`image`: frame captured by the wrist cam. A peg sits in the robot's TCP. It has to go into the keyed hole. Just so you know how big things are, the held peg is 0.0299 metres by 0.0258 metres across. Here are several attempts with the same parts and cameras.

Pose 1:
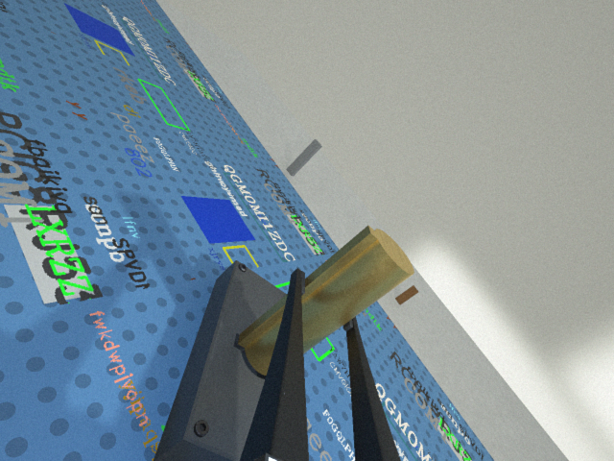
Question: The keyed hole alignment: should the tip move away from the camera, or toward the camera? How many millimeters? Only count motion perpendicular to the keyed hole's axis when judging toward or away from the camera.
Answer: 0.0 mm
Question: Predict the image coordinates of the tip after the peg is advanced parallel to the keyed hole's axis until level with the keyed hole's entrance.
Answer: (261, 354)
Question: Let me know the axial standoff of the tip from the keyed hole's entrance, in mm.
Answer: 1.7 mm

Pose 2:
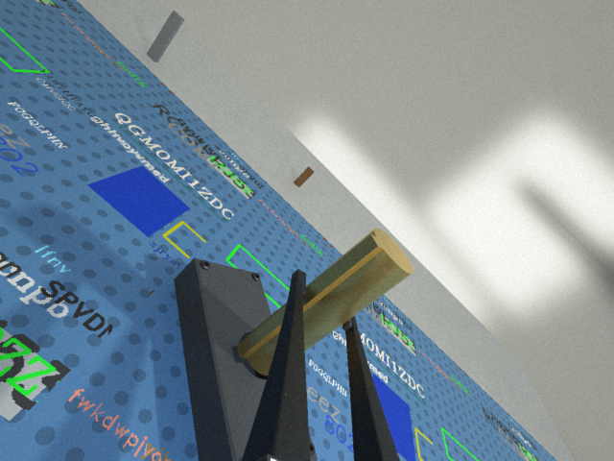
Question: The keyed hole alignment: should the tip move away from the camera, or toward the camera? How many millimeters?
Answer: Away, 0.2 mm
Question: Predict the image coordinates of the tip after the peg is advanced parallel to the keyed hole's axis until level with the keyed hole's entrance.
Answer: (259, 355)
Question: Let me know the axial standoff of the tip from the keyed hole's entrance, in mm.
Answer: 2.7 mm

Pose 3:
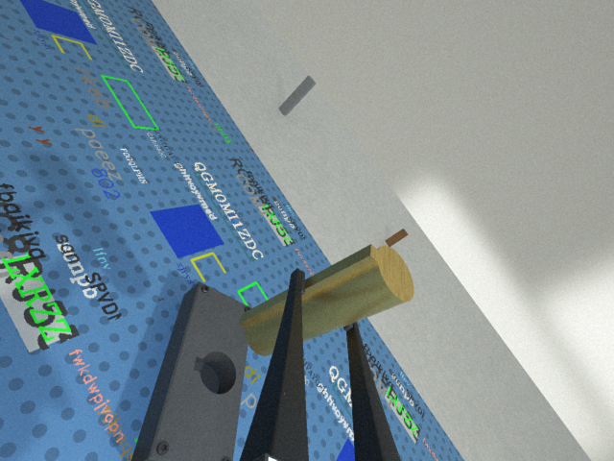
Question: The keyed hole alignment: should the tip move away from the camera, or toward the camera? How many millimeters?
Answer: Away, 4.9 mm
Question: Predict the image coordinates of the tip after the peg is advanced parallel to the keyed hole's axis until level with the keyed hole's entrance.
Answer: (209, 367)
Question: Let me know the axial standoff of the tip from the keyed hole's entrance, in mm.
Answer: 56.9 mm

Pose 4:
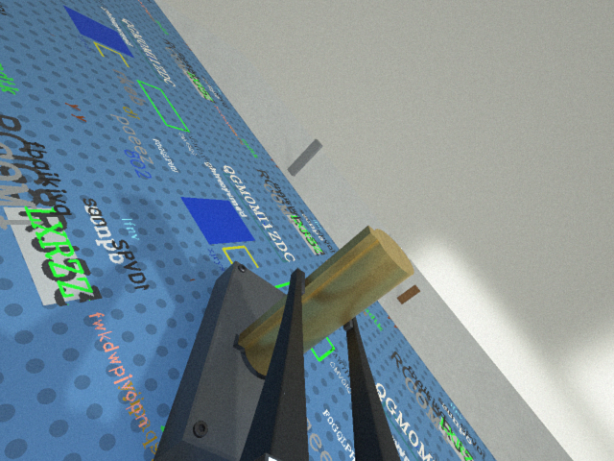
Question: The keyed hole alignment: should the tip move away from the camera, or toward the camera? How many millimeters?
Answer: 0.0 mm
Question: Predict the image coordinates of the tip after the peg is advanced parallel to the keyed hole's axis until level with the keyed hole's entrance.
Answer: (260, 355)
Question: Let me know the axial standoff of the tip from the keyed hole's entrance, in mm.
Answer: 2.3 mm

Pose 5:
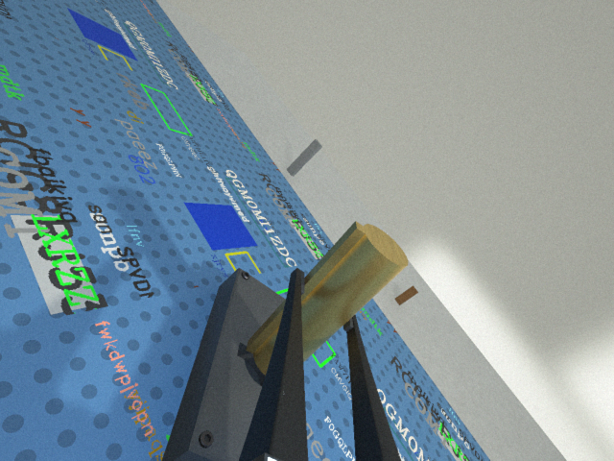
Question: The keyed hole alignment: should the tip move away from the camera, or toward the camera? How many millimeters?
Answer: Toward, 2.0 mm
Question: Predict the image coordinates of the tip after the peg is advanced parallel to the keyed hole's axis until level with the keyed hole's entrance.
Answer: (267, 362)
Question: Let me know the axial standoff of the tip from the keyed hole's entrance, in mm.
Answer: 5.4 mm

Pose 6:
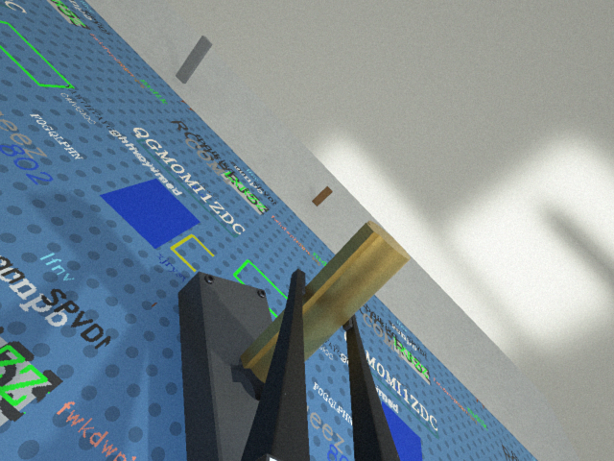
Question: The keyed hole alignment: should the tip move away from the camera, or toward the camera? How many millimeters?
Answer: Toward, 2.8 mm
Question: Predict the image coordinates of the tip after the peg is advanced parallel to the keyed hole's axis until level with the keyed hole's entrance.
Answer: (260, 369)
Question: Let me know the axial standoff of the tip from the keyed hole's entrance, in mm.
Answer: 5.7 mm

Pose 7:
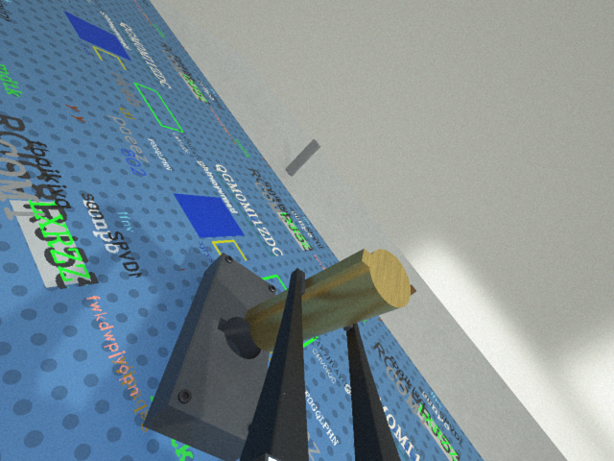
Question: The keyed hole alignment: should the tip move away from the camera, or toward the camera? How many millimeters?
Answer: Toward, 3.2 mm
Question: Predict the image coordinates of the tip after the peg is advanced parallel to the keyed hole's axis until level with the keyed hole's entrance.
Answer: (252, 342)
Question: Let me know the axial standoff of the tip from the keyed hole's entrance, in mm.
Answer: 15.9 mm

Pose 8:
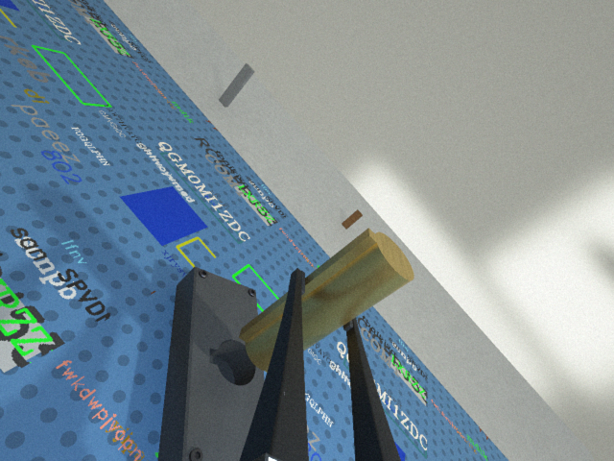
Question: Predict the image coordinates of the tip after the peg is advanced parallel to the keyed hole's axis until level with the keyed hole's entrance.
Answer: (240, 366)
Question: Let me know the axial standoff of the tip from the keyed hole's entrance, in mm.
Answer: 22.4 mm
